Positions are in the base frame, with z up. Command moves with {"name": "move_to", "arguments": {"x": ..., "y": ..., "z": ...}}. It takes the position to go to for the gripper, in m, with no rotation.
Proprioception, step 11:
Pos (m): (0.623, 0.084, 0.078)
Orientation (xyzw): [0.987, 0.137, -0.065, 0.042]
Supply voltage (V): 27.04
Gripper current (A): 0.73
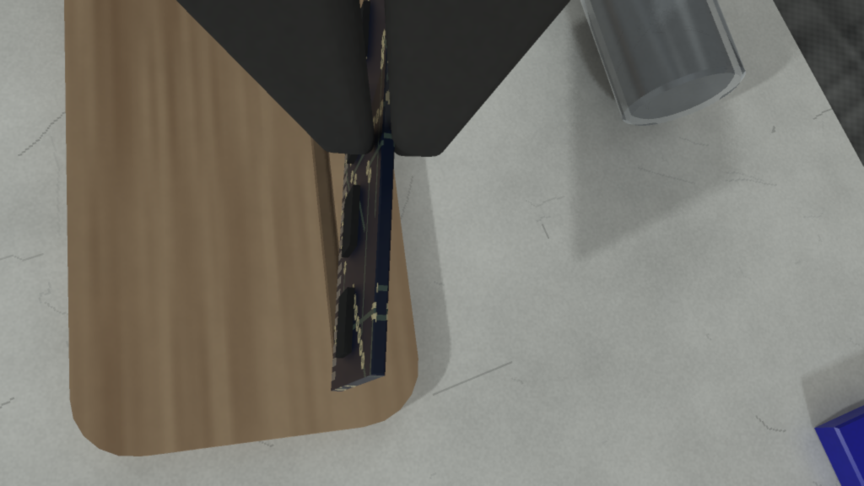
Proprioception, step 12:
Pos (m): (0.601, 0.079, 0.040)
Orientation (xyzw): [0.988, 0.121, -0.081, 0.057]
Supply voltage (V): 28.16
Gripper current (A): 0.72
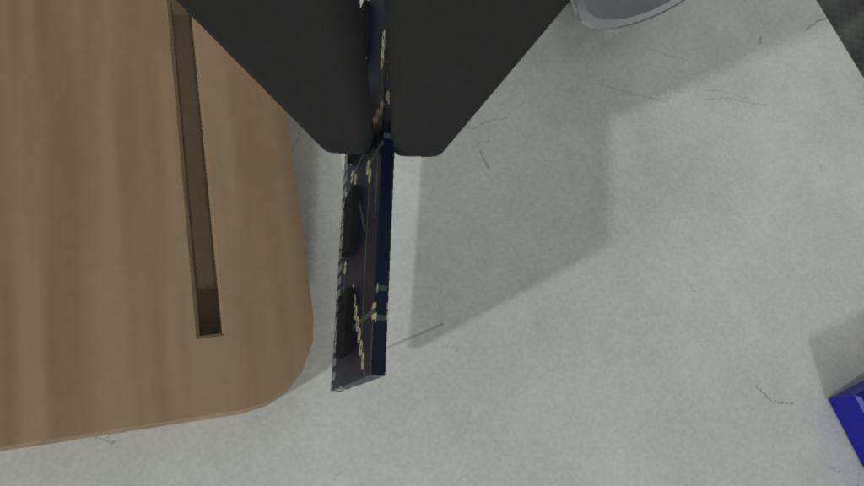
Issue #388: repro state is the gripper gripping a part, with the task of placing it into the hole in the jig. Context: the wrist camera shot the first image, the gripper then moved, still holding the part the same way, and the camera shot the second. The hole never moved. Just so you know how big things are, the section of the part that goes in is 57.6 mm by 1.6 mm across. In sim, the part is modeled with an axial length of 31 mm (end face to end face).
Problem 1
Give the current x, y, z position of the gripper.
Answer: (0.601, 0.079, 0.040)
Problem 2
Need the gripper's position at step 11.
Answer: (0.623, 0.084, 0.078)
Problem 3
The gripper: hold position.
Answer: {"name": "move_to", "arguments": {"x": 0.601, "y": 0.079, "z": 0.040}}
